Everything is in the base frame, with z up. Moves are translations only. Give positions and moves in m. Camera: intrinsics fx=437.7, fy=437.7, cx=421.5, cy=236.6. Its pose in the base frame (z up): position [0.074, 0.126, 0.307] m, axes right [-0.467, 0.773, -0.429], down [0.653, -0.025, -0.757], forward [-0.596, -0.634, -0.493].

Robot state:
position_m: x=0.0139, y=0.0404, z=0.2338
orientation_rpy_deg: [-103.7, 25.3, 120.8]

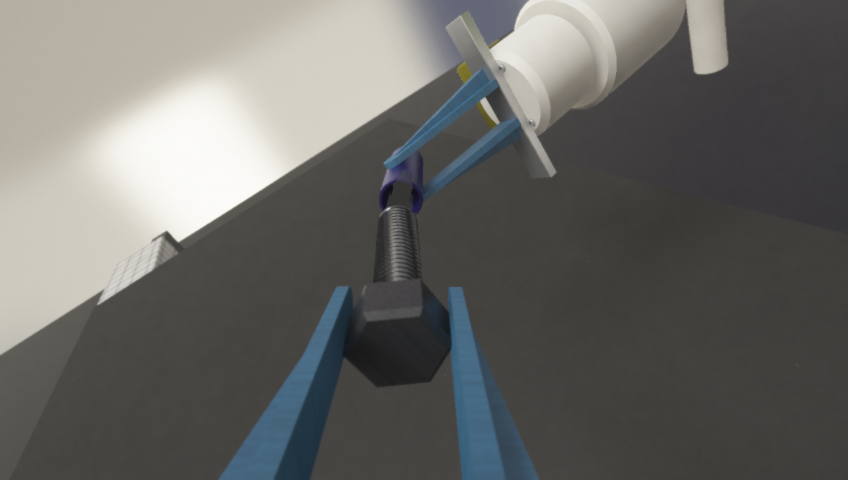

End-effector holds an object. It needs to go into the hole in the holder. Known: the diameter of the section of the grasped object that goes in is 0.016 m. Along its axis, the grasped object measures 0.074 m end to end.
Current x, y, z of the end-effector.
x=0.0139, y=0.0404, z=0.2338
